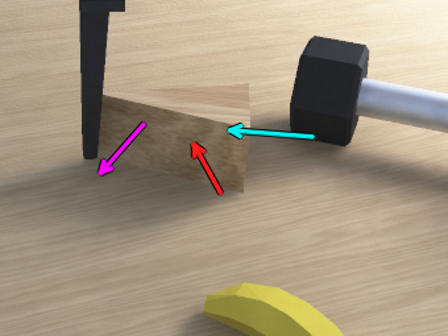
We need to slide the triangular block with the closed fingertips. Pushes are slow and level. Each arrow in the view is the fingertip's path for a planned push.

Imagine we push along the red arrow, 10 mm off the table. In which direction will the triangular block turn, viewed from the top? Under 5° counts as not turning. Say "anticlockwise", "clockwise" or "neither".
anticlockwise
